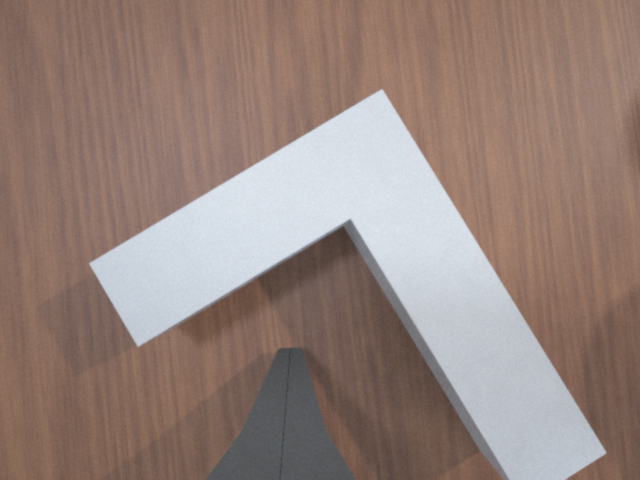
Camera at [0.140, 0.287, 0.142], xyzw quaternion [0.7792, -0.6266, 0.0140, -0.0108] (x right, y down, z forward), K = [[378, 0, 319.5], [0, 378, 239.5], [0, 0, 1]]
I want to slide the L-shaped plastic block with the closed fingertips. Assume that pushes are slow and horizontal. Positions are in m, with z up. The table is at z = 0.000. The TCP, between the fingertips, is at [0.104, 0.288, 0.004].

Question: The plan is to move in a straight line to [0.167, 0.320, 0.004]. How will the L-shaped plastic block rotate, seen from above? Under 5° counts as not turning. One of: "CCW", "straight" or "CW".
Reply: CW

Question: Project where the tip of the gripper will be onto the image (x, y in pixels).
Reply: [242, 161]
